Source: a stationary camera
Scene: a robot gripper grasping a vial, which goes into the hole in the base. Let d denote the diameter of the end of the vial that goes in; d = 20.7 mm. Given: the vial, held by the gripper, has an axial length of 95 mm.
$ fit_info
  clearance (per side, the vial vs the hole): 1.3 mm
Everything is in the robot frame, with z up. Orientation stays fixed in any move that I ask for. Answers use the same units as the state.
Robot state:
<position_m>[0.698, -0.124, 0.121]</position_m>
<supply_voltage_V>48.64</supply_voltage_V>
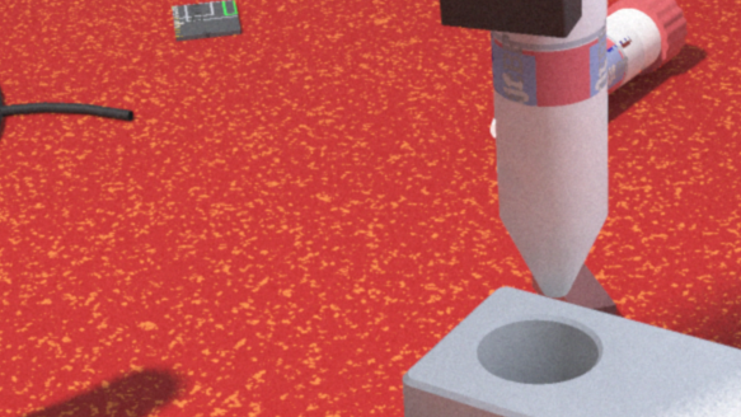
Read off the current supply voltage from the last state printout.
48.64 V
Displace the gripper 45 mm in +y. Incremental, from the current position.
[0.000, 0.045, 0.000]
